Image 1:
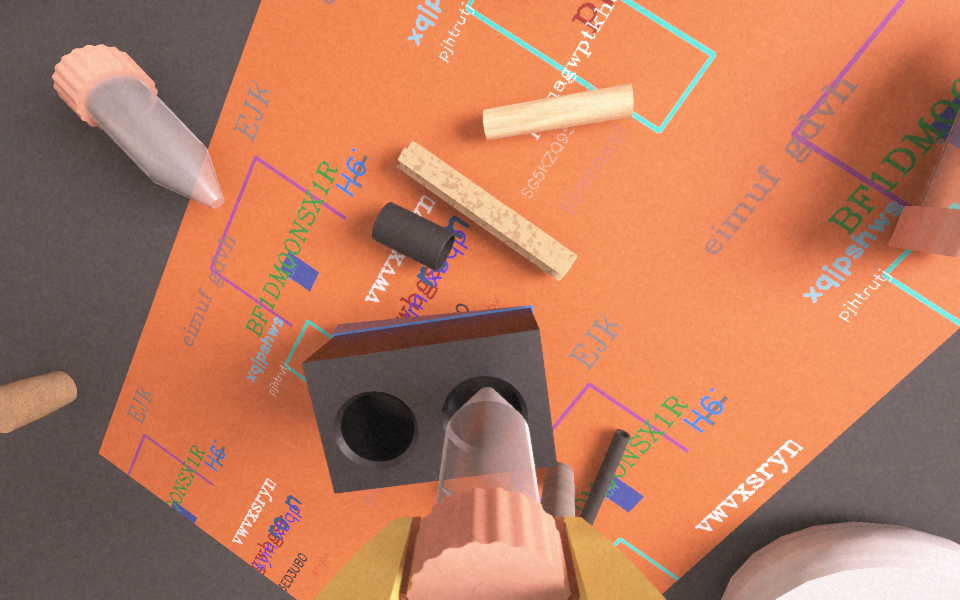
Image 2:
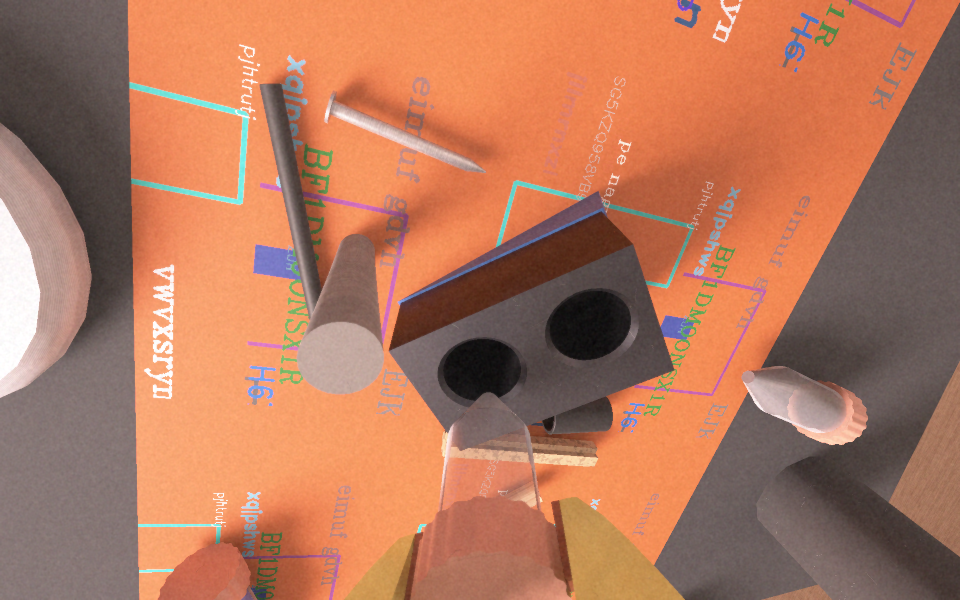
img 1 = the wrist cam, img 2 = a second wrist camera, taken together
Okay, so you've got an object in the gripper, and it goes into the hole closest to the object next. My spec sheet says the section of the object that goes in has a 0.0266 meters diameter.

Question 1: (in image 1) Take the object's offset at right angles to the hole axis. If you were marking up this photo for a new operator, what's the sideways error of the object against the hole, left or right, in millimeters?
Right, 1 mm
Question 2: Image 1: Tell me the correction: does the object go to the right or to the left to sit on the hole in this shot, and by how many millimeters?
To the left, 1 millimeter
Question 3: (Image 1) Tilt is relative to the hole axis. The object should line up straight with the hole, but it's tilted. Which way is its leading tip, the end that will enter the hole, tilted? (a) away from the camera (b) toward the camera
b
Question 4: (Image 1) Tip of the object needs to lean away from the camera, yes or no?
Yes
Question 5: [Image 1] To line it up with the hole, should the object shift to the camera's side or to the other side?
the other side
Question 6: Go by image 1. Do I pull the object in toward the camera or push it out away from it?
Push it out away from the camera, 10 mm.
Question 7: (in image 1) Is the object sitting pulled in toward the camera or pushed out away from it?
Pulled in toward the camera, 10 mm.
